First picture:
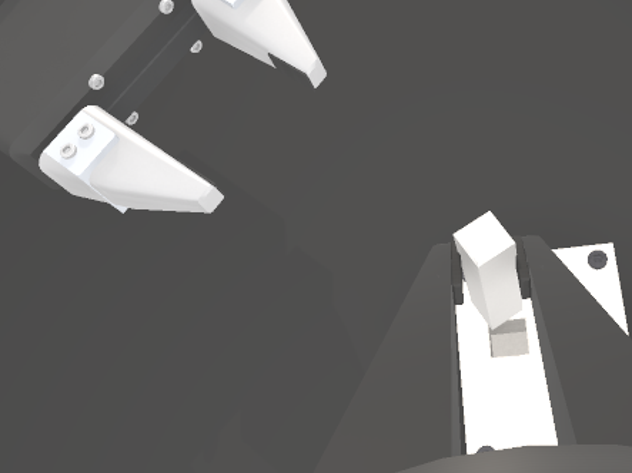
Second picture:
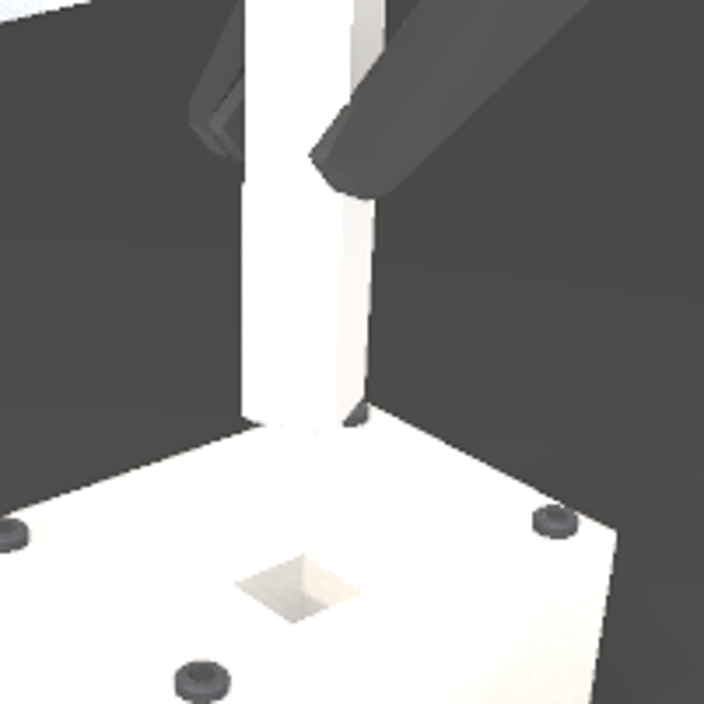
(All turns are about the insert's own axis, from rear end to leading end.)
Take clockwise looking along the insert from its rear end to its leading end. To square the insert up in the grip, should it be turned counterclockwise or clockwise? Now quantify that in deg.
29° clockwise
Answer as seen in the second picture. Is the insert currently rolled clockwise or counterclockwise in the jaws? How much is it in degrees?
29° counterclockwise
